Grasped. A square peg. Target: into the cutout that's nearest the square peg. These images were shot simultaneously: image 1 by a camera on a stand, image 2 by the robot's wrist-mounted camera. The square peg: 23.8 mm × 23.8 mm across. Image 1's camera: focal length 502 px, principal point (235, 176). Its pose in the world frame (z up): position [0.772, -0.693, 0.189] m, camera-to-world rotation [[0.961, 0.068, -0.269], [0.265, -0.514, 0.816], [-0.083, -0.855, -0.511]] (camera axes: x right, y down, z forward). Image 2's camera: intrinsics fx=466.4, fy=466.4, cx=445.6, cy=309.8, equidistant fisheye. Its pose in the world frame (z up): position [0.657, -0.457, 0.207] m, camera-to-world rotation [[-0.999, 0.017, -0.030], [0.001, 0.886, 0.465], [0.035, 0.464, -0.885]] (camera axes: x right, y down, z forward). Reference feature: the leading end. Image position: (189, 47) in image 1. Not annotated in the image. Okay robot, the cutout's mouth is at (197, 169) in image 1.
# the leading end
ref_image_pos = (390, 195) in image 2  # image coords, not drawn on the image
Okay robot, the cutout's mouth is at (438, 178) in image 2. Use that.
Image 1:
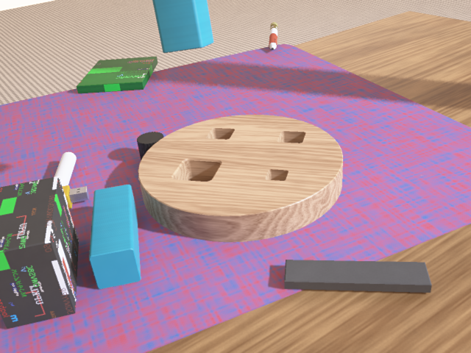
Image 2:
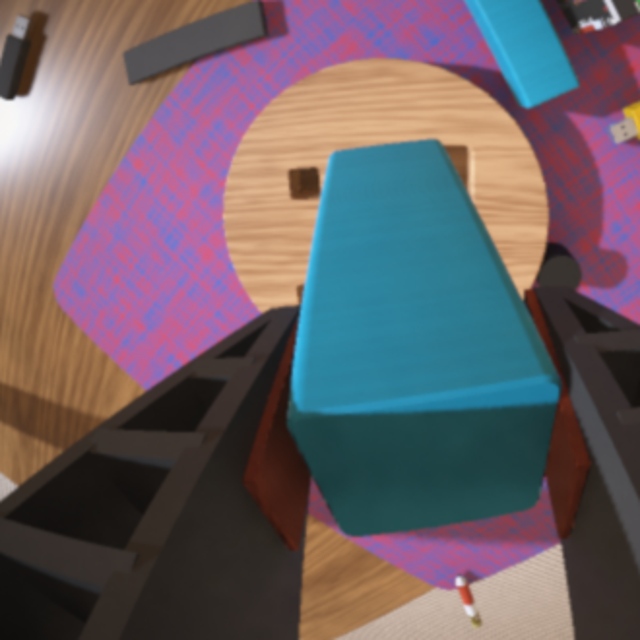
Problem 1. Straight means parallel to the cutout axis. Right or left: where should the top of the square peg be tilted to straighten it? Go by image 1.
right
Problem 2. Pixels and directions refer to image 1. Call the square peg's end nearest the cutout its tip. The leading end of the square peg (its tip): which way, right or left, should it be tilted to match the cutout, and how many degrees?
Left, 3°
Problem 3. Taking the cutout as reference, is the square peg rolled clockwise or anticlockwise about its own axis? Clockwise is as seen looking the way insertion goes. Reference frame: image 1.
Anticlockwise
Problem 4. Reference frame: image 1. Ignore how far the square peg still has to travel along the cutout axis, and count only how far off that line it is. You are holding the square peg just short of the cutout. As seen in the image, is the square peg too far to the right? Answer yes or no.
Yes
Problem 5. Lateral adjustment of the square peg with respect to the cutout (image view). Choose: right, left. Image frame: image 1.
Left
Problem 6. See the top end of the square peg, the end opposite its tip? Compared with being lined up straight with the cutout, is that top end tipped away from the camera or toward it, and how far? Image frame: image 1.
Away from the camera, 12 degrees.
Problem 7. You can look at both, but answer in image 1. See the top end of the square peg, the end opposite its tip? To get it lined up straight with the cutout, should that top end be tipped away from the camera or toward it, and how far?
Toward the camera, 12 degrees.
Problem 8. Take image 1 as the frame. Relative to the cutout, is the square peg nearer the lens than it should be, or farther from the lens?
Nearer
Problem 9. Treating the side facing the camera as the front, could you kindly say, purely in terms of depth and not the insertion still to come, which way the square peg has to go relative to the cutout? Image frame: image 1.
Toward the back
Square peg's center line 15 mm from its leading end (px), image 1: (184, 20)
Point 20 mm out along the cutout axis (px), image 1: (193, 143)
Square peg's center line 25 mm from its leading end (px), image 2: (399, 252)
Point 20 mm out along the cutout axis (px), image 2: (439, 189)
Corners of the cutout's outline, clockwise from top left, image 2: (403, 146), (472, 145), (471, 210), (405, 211)
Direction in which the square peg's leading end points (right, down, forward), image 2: [-0.16, -0.60, 0.78]
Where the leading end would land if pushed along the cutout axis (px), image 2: (408, 143)
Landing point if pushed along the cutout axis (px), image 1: (206, 181)
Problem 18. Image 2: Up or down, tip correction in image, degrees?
Down 10°
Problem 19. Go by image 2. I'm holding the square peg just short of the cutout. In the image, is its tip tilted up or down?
Up
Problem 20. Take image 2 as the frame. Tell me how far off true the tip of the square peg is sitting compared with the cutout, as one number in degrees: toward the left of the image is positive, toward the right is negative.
7°
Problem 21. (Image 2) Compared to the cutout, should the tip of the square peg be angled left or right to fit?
Right.
